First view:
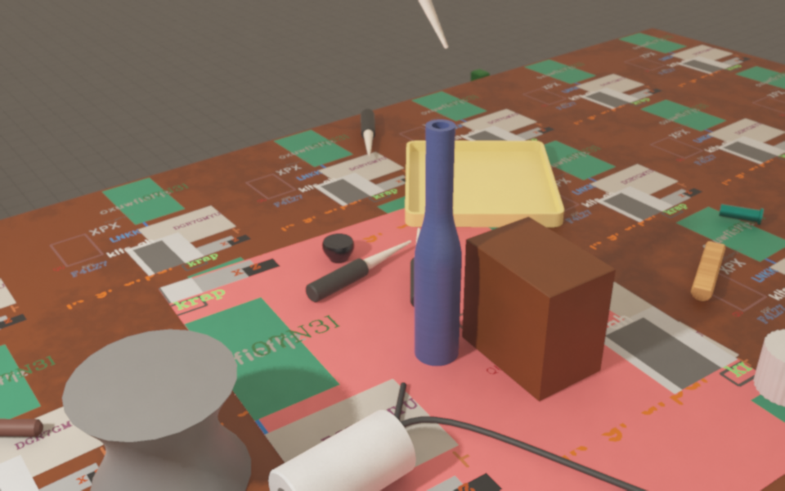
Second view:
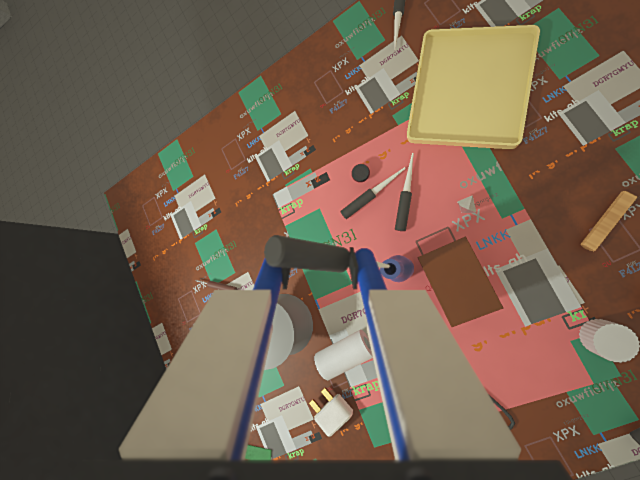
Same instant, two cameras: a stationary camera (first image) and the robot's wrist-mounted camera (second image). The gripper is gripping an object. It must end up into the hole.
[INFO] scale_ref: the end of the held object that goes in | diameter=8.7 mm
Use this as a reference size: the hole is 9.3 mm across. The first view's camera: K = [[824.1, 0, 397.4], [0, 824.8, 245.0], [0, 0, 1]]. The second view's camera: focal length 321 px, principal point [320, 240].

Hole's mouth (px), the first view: [440, 125]
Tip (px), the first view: [446, 47]
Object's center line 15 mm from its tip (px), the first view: [434, 20]
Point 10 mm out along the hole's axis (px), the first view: [440, 107]
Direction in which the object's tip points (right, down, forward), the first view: [0.43, 0.77, 0.47]
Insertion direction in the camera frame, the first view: [0.01, 0.85, 0.52]
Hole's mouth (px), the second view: [390, 269]
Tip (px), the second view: [388, 266]
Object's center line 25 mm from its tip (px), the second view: [366, 263]
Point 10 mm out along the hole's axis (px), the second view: [388, 269]
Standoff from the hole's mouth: 40.5 mm
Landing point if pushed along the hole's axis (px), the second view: [393, 266]
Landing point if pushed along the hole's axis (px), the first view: [444, 123]
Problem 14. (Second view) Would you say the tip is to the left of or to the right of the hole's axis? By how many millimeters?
Right, 2.8 mm
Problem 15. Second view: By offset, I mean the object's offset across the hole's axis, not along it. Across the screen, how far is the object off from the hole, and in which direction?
2.8 mm to the right
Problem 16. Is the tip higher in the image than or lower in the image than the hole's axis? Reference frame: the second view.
Higher
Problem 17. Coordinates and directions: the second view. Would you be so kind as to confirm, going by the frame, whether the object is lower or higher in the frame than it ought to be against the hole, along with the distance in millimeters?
Higher, 2.0 mm
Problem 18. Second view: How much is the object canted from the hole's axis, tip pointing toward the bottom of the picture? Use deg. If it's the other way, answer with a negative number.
+4
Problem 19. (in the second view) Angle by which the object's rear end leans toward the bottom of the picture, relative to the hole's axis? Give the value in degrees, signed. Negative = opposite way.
-4
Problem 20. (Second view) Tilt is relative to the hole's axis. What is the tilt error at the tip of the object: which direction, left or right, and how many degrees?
Right, 25°
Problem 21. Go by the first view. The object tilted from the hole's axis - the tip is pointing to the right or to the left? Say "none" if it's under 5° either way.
Right
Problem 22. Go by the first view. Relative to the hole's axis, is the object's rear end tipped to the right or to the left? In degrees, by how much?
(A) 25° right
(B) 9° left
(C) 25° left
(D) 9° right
C
